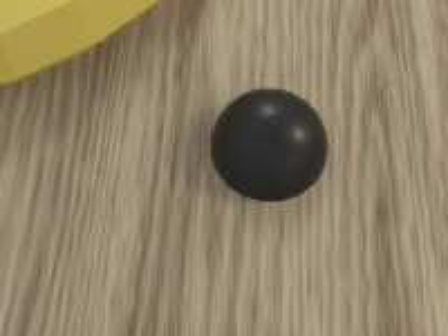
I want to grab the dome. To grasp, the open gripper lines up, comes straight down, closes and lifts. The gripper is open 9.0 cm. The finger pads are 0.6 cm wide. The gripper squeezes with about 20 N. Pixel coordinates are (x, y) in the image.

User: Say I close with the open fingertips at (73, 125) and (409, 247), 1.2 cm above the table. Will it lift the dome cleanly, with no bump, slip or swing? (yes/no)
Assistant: no
